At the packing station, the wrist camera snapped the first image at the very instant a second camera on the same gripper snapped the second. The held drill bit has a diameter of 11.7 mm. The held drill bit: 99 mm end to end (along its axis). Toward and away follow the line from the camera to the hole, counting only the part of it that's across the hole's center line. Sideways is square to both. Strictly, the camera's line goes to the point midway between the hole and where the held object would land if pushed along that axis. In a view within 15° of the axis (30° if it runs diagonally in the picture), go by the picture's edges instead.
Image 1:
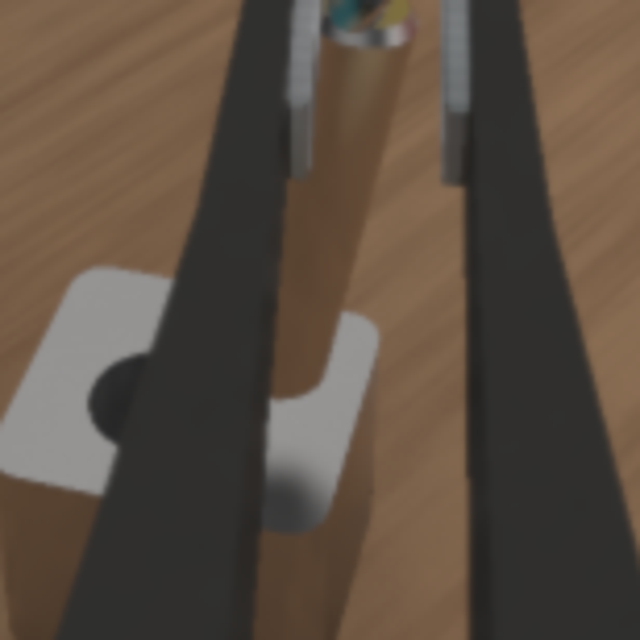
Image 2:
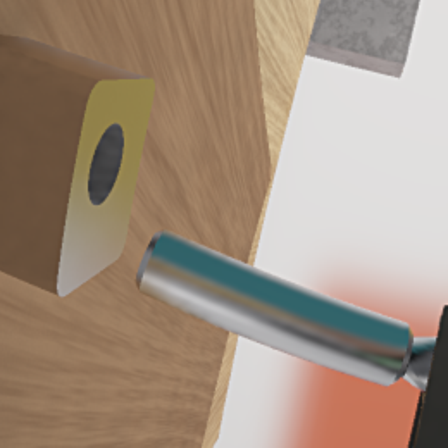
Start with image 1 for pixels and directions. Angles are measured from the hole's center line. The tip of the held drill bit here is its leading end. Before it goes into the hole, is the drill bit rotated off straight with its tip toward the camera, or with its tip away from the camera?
It's rotated with its tip toward the camera.
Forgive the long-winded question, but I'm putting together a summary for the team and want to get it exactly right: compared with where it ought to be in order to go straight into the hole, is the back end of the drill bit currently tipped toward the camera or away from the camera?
Away
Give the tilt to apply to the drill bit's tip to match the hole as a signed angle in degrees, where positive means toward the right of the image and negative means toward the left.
+11°
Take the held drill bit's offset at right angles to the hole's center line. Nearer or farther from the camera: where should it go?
farther
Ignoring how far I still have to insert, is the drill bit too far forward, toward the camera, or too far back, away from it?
It's too far forward.
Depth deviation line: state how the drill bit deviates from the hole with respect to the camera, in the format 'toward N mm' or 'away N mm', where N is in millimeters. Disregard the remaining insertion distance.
toward 5 mm
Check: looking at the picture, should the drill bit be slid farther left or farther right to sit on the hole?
Farther left
